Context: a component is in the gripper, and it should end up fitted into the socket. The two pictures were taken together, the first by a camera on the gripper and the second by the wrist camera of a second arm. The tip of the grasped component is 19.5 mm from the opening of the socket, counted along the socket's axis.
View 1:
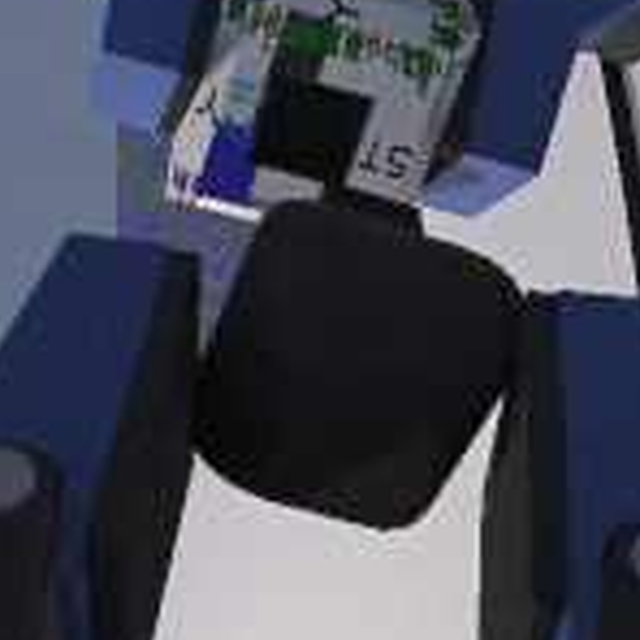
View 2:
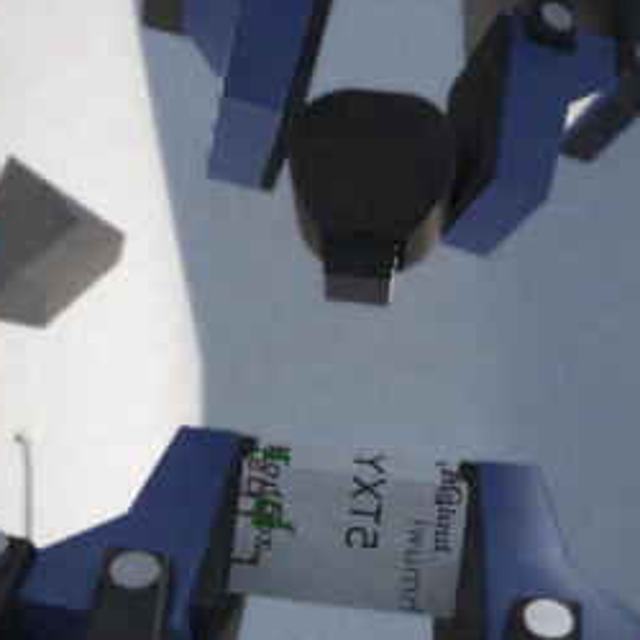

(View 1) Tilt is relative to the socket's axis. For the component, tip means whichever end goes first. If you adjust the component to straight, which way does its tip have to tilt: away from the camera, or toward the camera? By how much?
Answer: Away from the camera, 9 degrees
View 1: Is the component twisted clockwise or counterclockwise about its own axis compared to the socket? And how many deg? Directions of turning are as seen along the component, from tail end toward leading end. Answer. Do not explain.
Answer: clockwise, 2 degrees
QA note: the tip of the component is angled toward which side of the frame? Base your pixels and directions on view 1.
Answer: Right
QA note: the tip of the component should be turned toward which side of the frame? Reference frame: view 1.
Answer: Left
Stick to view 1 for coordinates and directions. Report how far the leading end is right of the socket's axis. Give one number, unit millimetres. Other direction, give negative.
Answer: 3
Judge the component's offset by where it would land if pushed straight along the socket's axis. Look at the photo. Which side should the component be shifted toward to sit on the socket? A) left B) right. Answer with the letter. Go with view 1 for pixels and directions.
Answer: A
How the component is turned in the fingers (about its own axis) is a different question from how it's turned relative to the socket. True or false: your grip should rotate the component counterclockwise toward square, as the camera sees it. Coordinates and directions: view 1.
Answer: True
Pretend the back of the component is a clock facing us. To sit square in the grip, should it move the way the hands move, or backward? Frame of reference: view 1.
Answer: It should move backward, 16°.
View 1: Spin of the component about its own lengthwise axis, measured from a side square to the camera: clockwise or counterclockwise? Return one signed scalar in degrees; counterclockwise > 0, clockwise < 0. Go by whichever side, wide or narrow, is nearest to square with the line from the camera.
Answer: -19
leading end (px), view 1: x=355, y=229
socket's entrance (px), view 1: x=310, y=130
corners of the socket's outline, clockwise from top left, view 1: x=277, y=73, x=372, y=100, x=341, y=185, x=249, y=160
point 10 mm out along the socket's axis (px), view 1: x=312, y=178
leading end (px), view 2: x=357, y=290
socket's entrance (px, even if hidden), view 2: x=364, y=457
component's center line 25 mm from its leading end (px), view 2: x=379, y=119
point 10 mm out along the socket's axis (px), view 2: x=373, y=373
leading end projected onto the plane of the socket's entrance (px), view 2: x=338, y=453
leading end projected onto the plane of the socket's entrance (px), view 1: x=345, y=129
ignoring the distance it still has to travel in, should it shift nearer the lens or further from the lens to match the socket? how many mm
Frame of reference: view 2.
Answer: further from the lens, 1 mm
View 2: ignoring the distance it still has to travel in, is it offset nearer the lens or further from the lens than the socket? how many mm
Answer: nearer the lens, 1 mm
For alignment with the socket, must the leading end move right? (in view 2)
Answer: yes
